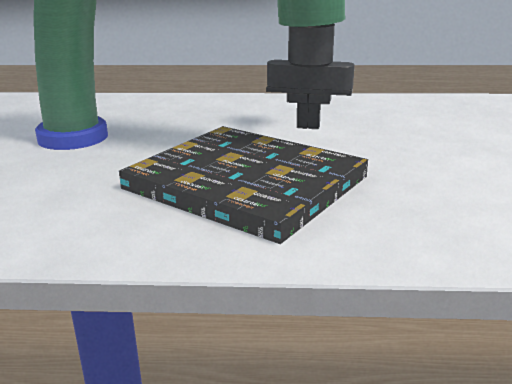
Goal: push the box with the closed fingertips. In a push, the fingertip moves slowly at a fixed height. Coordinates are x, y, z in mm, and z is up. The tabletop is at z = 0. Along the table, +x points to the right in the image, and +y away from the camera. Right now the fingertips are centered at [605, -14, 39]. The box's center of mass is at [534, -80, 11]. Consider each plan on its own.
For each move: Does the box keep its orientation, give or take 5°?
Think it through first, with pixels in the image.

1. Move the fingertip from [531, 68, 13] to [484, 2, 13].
Center of mass: [246, 173]
Path: [245, 126] to [205, 144]
Looking along the push, its line passes 88 mm right of the center of mass.
Pushing on the right turns it counterclockwise.
Answer: No.

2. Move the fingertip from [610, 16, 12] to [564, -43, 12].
Center of mass: [246, 173]
Path: [309, 141] to [273, 159]
Looking along the push, its line passes 1 mm left of the center of mass.
That leaves almost no lever to turn it.
Answer: Yes.

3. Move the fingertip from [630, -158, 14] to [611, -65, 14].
Center of mass: [246, 173]
Path: [347, 202] to [317, 164]
Looking along the push, its line passes 79 mm right of the center of mass.
Pushing on the right turns it counterclockwise.
Answer: No.
